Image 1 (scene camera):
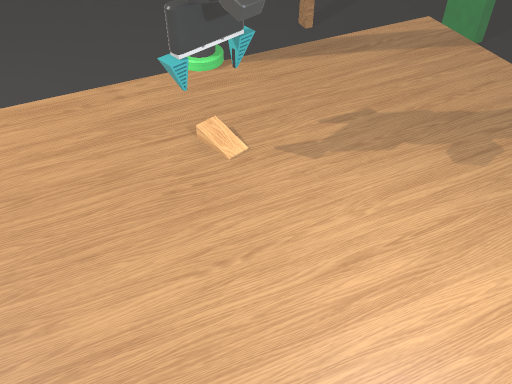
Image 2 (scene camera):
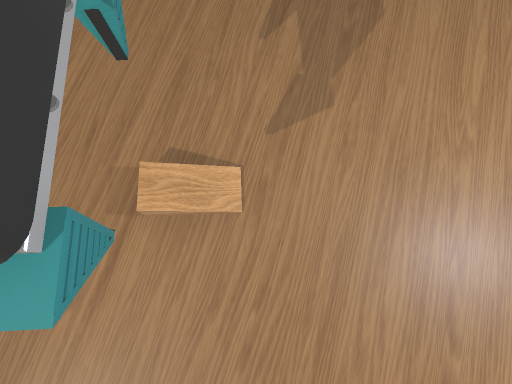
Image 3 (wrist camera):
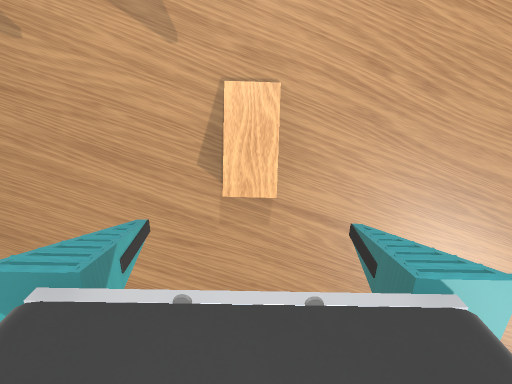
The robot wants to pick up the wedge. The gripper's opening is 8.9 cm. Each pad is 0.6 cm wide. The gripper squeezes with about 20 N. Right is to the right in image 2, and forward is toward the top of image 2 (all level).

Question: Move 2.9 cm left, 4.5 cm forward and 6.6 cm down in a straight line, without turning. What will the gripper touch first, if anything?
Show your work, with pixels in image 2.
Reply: Path of the gripper's tip: [115, 138] to [123, 120]
Height above the table: 10.7 cm to 4.1 cm
Nothing is in the way.
Answer: Nothing
